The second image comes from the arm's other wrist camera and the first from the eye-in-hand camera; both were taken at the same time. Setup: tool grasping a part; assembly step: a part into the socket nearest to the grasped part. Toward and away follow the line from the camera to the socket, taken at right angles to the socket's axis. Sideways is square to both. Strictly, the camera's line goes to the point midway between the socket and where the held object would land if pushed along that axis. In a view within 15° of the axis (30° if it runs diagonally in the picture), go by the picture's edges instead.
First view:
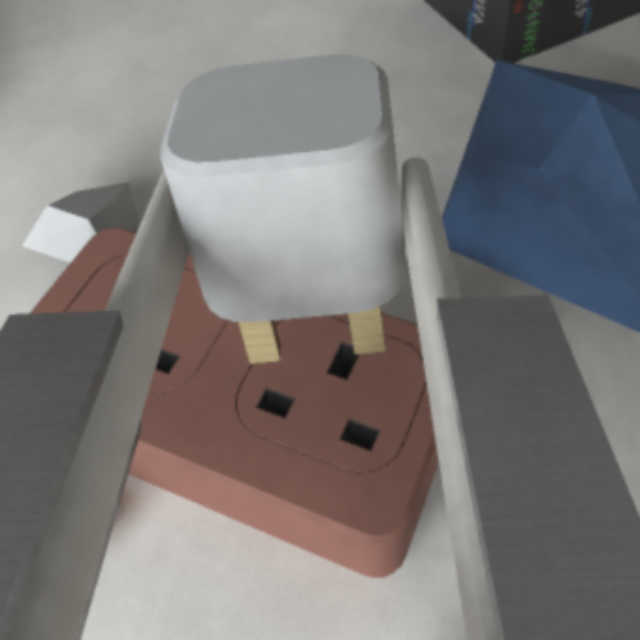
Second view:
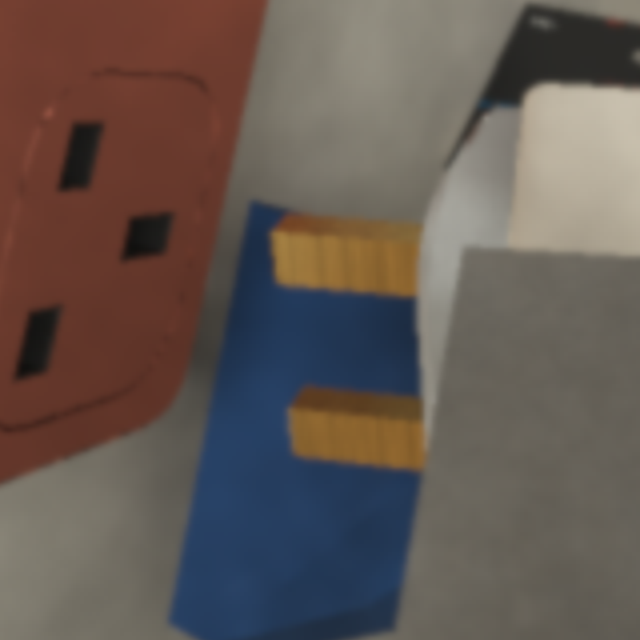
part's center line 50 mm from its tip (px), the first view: (281, 129)
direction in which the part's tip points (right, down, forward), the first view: [0.12, 0.80, 0.59]
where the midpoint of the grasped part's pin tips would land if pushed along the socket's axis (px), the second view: (106, 230)
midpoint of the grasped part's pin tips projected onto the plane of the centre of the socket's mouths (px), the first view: (324, 388)

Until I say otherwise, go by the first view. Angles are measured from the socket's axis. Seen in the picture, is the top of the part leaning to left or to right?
left

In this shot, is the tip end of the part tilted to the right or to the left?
It's tilted to the right.

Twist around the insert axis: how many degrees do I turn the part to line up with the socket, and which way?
24.0°, clockwise

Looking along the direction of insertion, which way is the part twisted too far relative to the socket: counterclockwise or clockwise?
counterclockwise
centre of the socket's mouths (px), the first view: (332, 385)
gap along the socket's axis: 30.1 mm

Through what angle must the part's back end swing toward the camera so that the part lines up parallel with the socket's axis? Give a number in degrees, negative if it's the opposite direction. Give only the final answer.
+9.0
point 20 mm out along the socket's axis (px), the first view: (329, 340)
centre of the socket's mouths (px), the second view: (111, 241)
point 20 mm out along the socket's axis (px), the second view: (250, 279)
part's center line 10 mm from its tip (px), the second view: (402, 295)
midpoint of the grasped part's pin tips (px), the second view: (320, 288)
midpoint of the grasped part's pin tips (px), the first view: (318, 318)

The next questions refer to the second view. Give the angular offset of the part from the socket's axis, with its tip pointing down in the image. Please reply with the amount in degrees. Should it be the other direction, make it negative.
+9.2

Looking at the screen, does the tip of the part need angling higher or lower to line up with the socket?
Higher
